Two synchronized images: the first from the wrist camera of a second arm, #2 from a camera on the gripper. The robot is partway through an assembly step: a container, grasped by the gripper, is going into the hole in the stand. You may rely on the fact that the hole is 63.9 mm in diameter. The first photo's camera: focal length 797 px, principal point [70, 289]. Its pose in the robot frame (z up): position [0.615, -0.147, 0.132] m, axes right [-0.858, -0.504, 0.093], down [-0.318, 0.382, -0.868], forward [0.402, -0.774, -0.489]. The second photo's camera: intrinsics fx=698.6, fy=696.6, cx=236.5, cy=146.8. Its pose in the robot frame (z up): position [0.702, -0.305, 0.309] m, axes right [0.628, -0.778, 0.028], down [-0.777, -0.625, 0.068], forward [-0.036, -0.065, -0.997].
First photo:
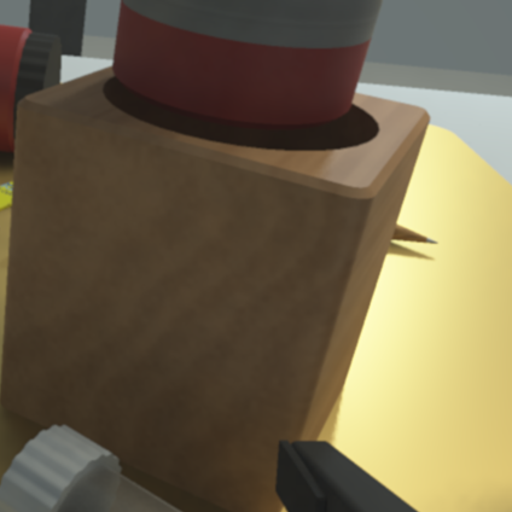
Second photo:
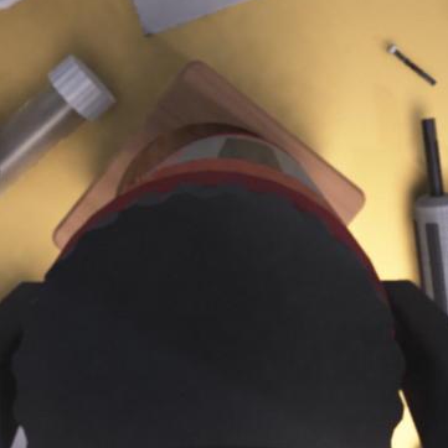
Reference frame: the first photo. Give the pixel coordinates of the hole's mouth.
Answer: [238, 103]

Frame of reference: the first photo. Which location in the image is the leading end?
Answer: [228, 89]

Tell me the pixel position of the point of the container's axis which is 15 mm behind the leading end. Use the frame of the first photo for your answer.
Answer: [241, 25]

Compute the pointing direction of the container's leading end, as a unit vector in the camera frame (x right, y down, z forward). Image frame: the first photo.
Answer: [-0.10, 0.84, 0.53]

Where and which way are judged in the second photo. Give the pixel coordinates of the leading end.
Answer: [231, 219]

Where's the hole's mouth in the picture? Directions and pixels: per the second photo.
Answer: [210, 219]

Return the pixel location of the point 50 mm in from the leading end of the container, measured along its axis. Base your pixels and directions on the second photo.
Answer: [226, 253]

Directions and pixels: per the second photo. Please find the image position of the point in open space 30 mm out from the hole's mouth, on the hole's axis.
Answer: [209, 237]

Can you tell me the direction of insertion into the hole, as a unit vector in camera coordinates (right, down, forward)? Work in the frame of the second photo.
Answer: [-0.03, -0.07, 1.00]

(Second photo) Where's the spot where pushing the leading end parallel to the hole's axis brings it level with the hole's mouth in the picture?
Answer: [231, 218]

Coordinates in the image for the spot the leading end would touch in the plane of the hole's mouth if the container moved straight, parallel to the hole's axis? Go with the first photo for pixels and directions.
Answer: [227, 94]

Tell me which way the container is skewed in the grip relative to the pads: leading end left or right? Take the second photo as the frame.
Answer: Right

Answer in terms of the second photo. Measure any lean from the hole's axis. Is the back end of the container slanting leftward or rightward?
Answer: It slants leftward.

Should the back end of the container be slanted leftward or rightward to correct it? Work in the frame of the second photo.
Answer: It should be slanted rightward.

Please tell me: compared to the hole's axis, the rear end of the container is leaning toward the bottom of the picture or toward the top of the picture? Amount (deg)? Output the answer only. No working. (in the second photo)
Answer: 0 degrees

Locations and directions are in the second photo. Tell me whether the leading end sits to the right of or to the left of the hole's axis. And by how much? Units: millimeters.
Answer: Right, 7 mm

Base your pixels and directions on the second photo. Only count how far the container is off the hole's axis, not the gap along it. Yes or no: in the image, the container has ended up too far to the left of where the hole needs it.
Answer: No

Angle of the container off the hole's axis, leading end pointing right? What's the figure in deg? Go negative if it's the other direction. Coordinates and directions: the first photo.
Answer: -1
